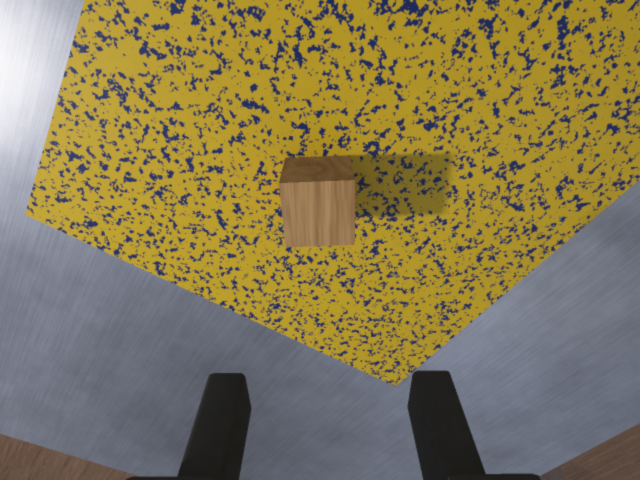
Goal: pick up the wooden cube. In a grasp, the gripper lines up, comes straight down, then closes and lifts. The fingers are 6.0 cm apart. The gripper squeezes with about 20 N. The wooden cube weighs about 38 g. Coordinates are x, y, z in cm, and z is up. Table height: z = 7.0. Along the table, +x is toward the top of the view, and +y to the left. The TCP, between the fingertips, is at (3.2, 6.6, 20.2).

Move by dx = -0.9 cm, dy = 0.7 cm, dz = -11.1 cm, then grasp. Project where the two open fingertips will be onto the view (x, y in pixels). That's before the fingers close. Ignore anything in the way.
(268, 250) and (362, 248)

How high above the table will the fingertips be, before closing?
2.1 cm

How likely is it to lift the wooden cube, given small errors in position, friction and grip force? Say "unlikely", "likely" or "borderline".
unlikely

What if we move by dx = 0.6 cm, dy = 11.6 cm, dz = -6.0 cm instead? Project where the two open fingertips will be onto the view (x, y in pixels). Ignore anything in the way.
(38, 279) and (156, 277)

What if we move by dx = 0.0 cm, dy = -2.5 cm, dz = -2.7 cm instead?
(316, 338) and (455, 336)
